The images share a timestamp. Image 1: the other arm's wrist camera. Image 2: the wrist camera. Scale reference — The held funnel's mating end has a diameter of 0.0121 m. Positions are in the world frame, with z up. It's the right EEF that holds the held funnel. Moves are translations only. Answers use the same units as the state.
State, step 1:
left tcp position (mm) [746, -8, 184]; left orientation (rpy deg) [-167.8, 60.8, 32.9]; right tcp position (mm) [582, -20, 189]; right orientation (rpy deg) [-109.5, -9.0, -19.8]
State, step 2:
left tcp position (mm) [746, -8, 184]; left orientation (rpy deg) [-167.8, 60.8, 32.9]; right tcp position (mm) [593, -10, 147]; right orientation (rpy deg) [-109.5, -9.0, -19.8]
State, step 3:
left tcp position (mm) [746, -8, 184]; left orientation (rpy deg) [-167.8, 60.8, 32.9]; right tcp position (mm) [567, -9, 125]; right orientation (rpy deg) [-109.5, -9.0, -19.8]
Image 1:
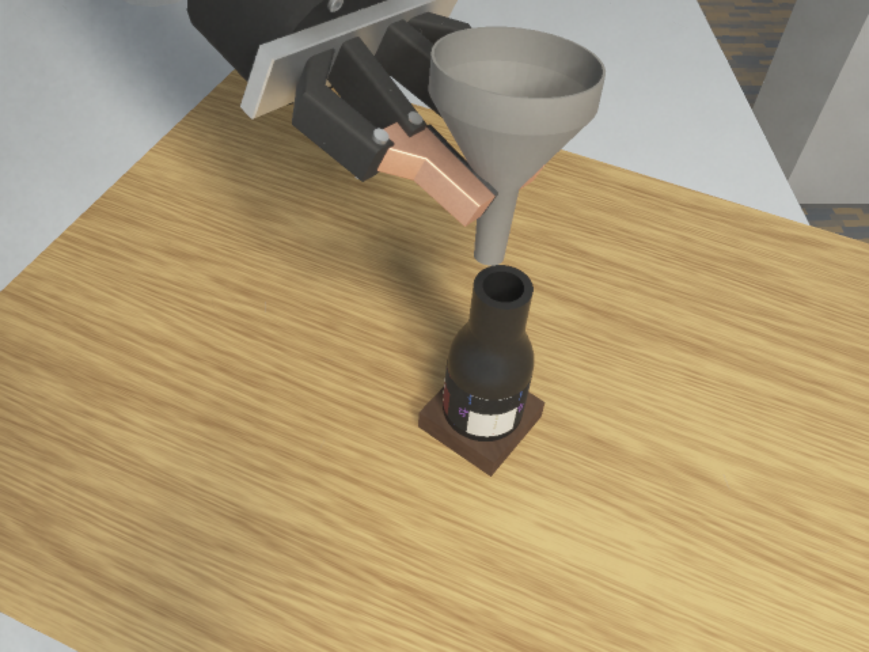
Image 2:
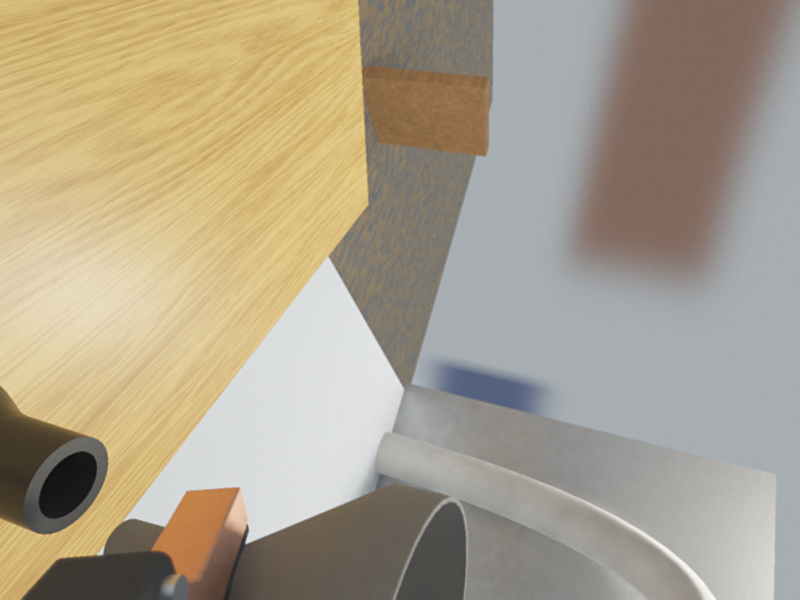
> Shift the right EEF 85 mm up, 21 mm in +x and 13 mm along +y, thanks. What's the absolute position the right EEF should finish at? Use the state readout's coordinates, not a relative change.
[588, 4, 210]
